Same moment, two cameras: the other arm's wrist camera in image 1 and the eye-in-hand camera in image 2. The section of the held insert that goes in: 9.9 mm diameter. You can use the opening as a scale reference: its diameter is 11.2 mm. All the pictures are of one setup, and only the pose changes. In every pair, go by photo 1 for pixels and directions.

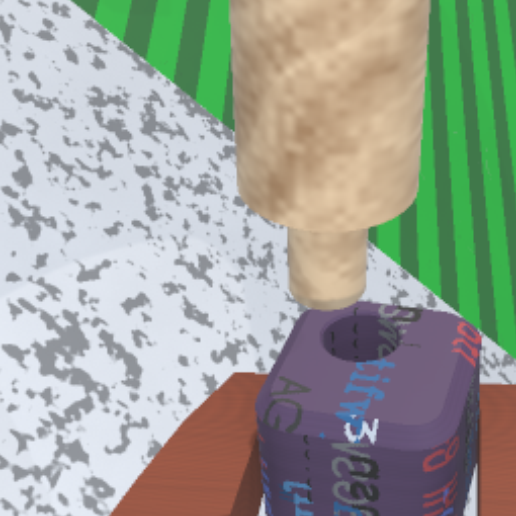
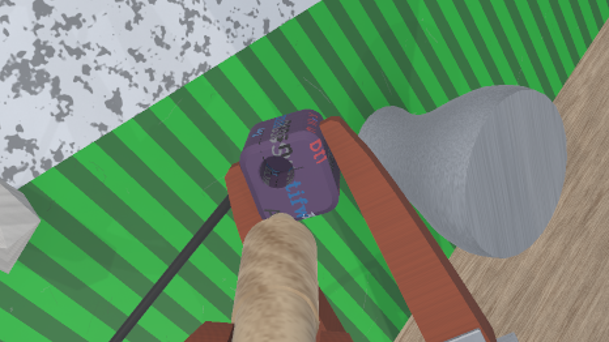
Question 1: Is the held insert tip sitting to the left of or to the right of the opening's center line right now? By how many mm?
Left, 4.3 mm

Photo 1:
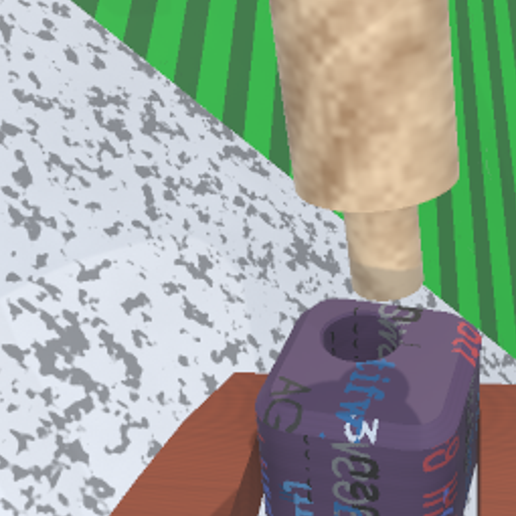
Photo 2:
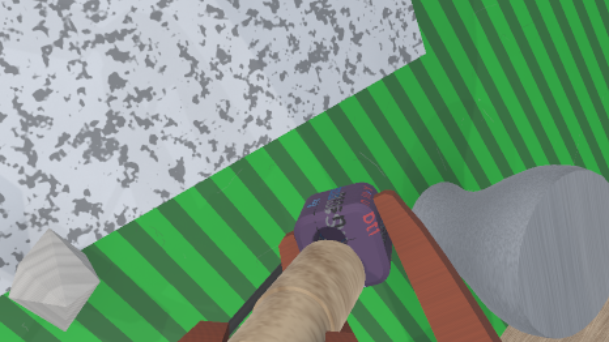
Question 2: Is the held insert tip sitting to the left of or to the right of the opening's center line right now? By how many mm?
Right, 3.9 mm

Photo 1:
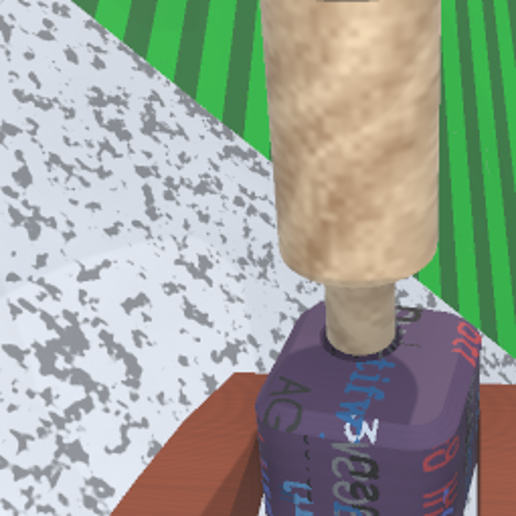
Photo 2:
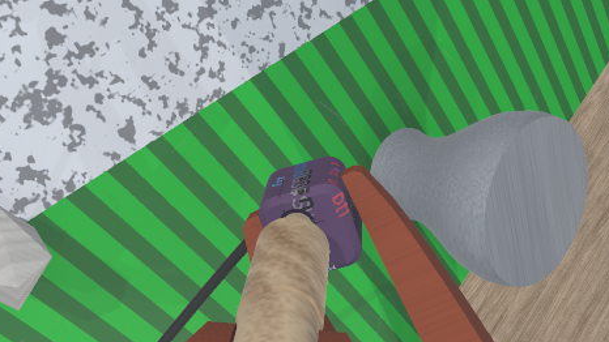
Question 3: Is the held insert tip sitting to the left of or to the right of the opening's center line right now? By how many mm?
0.0 mm
